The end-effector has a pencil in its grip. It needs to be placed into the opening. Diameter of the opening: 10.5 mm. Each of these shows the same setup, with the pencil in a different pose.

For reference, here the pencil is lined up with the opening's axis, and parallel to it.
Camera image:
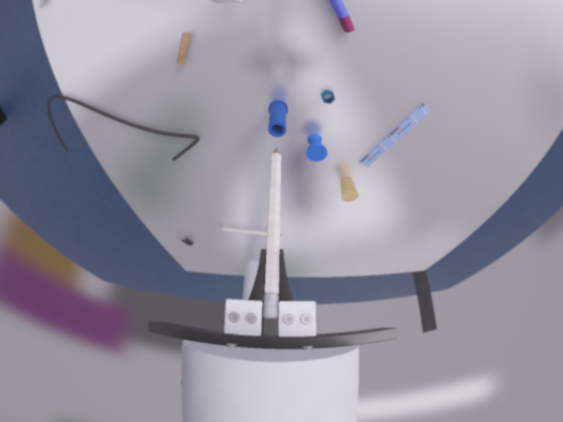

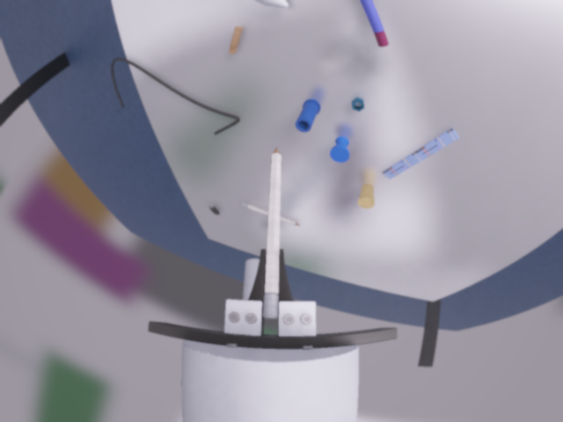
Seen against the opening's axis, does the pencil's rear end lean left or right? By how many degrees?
Right, 15.8 deg

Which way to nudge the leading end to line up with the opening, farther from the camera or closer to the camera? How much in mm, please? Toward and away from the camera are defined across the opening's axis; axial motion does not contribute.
Farther, 6.2 mm

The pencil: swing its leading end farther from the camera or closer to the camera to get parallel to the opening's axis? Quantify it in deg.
Closer, 7.6 deg
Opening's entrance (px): (303, 125)
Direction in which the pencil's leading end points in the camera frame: [0.01, -0.82, 0.58]

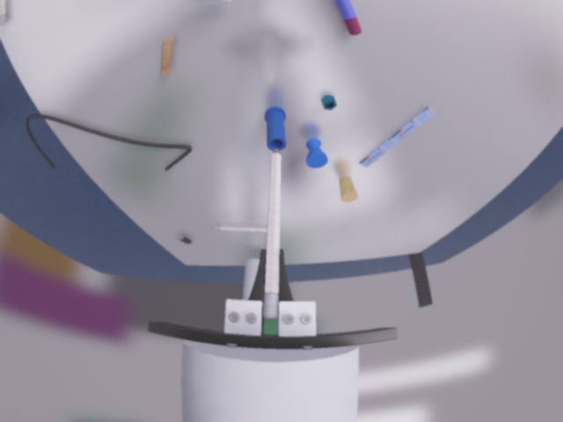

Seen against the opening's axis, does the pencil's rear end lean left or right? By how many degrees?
Left, 3.2 deg

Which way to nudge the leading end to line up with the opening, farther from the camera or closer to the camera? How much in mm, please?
Farther, 2.5 mm

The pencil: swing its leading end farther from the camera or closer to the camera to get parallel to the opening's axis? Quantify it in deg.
Closer, 6.3 deg
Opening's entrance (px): (276, 144)
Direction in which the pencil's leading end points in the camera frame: [0.01, -0.82, 0.58]

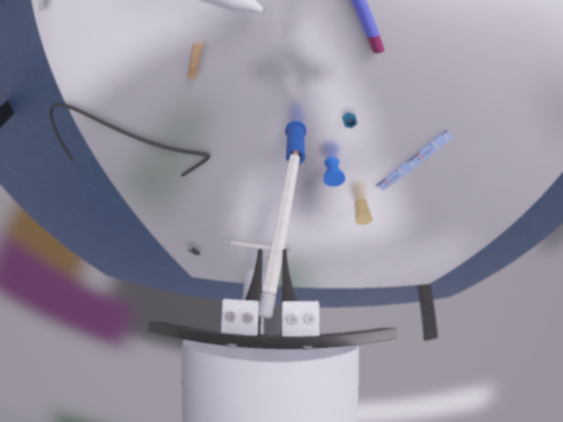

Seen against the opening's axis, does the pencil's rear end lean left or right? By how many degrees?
Left, 6.2 deg

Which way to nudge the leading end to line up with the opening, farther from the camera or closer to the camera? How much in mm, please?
Farther, 8.7 mm

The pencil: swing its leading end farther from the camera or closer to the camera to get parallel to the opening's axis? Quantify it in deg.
Closer, 0.4 deg
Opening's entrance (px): (295, 157)
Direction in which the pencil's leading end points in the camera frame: [0.16, -0.80, 0.57]

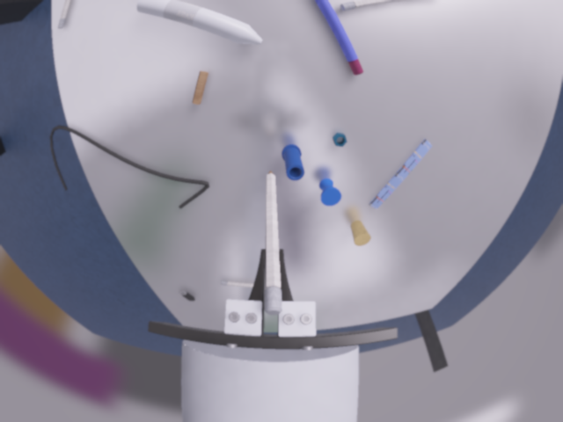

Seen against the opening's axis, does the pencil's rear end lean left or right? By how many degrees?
0.0 deg

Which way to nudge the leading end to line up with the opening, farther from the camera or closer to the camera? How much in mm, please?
Farther, 5.8 mm

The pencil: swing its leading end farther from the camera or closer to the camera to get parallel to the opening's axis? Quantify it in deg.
Farther, 0.2 deg
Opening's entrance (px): (295, 172)
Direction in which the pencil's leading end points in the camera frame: [-0.04, -0.64, 0.77]

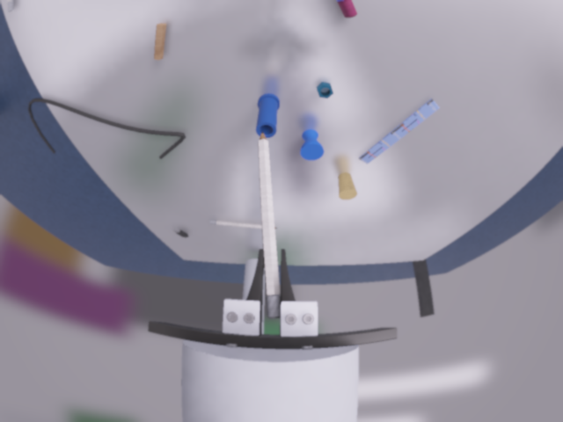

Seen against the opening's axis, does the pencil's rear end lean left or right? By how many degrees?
Right, 6.2 deg

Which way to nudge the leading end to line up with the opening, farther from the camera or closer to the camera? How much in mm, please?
Farther, 5.1 mm

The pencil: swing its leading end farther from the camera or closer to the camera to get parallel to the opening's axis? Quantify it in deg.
Farther, 4.8 deg
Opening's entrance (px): (266, 130)
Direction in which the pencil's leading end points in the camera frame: [-0.08, -0.91, 0.41]

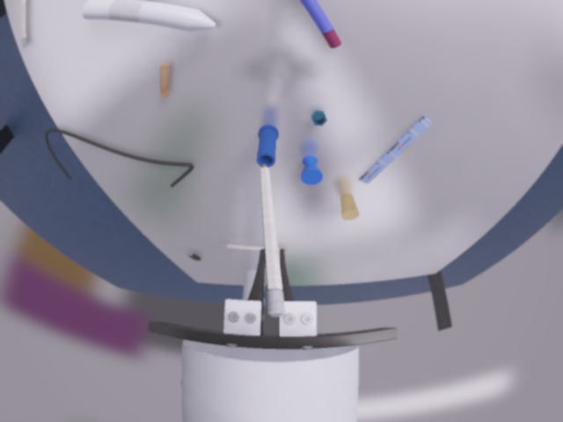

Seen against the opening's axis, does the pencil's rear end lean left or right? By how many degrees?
Right, 5.2 deg

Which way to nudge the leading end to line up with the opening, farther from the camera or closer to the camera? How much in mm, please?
Farther, 0.3 mm

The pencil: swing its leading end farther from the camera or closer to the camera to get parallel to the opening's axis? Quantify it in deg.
Closer, 10.7 deg
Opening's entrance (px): (265, 160)
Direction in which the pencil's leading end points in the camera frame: [-0.10, -0.70, 0.71]

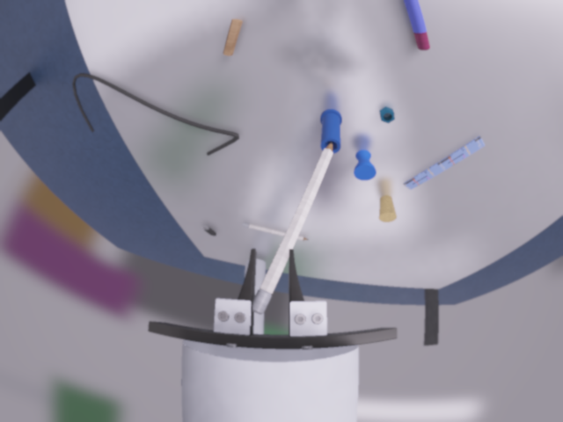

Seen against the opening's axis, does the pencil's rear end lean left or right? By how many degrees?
Left, 14.6 deg

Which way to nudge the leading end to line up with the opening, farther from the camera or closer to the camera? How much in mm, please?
Farther, 9.6 mm

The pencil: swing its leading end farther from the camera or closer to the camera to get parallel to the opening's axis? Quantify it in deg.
Farther, 3.2 deg
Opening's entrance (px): (330, 146)
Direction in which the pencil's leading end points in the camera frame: [0.41, -0.82, 0.40]
